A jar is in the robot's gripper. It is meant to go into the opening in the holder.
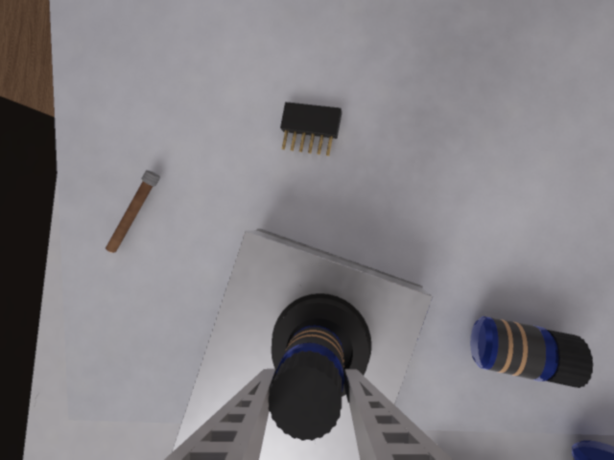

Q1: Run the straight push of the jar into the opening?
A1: Yes. It's lined up and straight, so guide it straight in.

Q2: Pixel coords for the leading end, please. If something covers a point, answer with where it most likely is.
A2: (315, 351)

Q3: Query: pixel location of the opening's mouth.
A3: (319, 352)

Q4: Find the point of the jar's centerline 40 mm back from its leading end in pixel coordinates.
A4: (304, 403)

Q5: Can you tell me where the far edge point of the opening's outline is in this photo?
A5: (312, 384)

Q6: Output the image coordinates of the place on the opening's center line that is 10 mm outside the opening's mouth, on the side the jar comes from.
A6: (317, 361)

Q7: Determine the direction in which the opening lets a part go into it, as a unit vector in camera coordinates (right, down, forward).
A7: [0.10, 0.00, 0.99]

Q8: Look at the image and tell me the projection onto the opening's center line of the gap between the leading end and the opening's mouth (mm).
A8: 1.2 mm

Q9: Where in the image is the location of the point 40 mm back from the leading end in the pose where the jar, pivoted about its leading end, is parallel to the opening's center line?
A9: (304, 403)

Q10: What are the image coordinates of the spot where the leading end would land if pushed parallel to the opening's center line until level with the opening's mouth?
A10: (316, 350)

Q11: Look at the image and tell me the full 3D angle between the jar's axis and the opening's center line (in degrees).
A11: 0°
